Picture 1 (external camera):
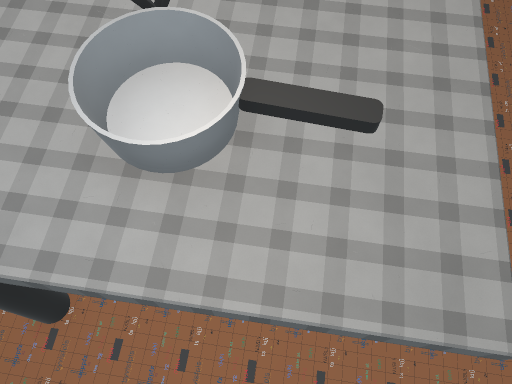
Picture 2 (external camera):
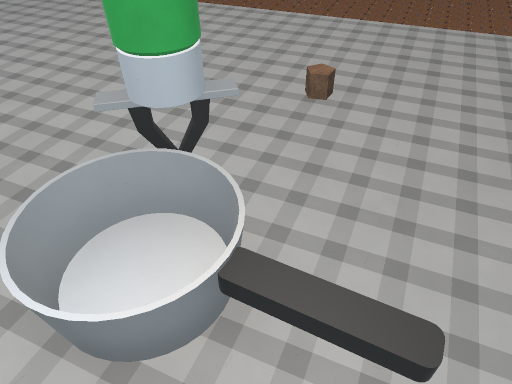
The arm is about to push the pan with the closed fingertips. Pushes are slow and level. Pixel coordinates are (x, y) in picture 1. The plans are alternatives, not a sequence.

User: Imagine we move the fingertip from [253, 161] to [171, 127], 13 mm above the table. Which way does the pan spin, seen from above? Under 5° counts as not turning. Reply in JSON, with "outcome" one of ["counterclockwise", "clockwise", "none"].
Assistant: {"outcome": "clockwise"}

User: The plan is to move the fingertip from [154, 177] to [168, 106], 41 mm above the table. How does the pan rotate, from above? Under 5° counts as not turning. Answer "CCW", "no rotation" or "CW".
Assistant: no rotation

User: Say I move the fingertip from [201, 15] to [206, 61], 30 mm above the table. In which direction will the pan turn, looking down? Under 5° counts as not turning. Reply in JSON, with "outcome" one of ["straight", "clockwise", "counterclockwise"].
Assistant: {"outcome": "clockwise"}

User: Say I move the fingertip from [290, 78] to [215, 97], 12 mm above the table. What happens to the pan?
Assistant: It slides along with almost no turn.
